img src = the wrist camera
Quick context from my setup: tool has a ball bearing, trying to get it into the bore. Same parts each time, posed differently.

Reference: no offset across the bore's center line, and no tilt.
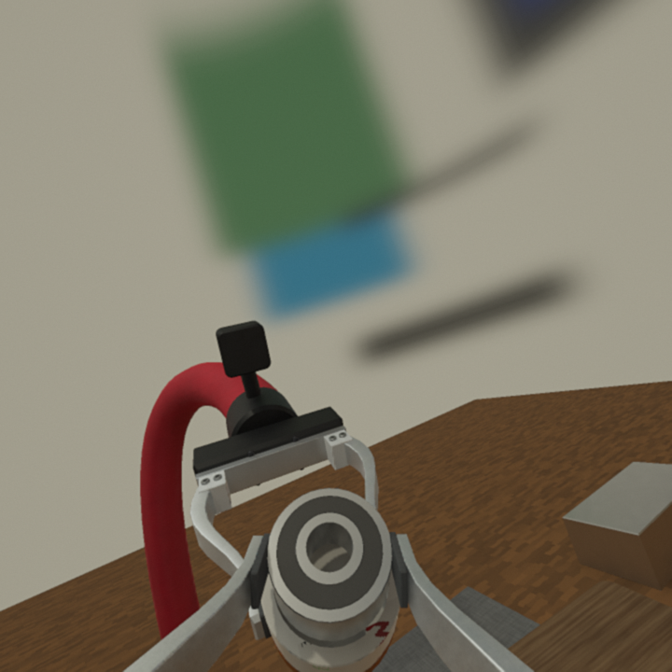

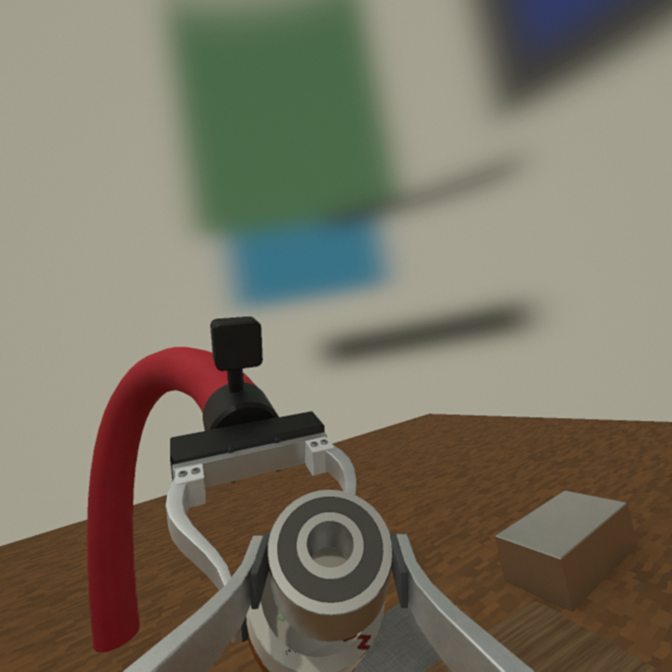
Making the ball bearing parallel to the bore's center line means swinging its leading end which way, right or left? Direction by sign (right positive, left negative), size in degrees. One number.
-9
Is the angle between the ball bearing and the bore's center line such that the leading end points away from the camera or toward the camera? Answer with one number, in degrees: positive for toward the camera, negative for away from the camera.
4
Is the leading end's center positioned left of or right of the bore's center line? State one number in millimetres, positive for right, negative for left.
3.0
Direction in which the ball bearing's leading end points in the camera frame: [-0.02, 0.88, 0.48]
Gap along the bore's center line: 13.2 mm

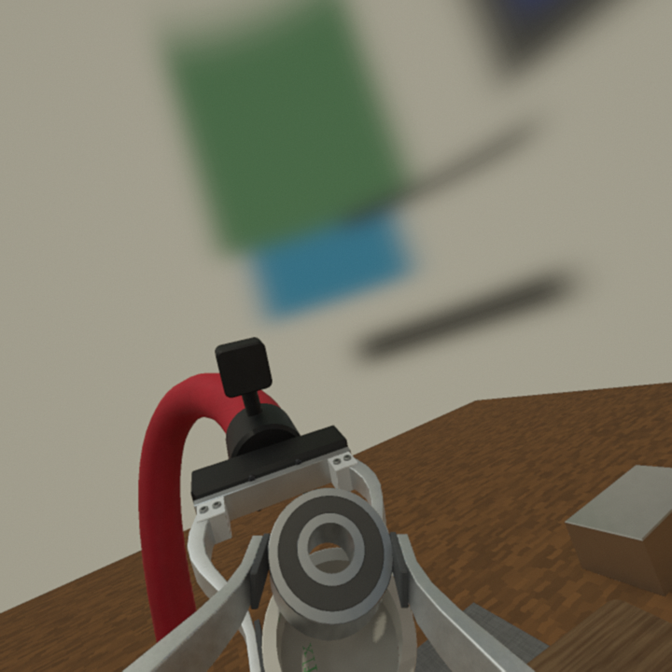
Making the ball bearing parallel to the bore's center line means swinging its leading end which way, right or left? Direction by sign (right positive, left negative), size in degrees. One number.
5
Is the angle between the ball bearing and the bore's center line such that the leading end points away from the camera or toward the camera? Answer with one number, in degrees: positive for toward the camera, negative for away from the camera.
-2
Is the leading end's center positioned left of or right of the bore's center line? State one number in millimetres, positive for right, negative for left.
-2.9
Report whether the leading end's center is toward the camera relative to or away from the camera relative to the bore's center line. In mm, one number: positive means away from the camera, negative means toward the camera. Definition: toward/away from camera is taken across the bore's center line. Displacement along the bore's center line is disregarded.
17.3
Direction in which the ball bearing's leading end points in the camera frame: [-0.07, 0.80, 0.60]
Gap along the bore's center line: 9.6 mm

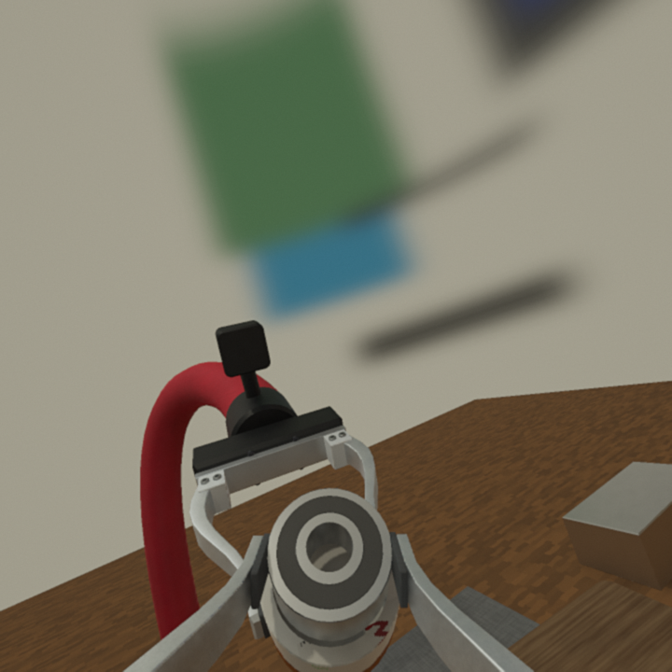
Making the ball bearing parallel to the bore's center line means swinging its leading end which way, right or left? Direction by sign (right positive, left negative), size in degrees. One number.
0
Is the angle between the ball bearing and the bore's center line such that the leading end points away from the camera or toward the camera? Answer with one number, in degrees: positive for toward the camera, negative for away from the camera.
0
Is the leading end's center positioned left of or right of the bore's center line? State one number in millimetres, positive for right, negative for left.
0.3
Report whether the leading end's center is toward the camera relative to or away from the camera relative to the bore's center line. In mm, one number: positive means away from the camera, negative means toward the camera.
-0.1
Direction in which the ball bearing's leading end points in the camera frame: [0.03, 0.82, 0.57]
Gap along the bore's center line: 5.0 mm
